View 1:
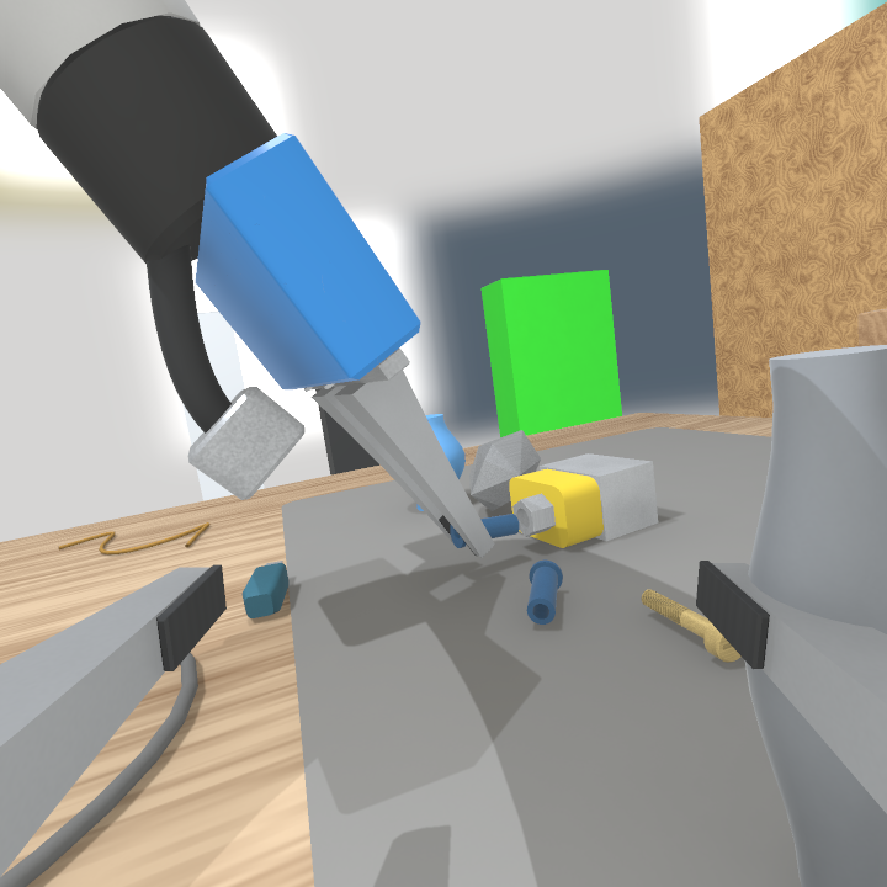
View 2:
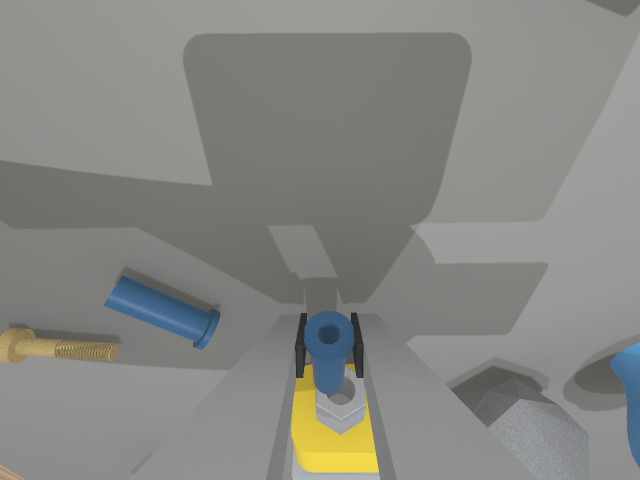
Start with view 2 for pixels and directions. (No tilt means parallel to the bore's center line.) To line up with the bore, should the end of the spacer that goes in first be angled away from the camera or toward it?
toward
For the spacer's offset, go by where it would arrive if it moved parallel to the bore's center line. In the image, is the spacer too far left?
Yes
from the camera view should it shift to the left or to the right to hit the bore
to the right
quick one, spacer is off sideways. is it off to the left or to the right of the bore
to the left
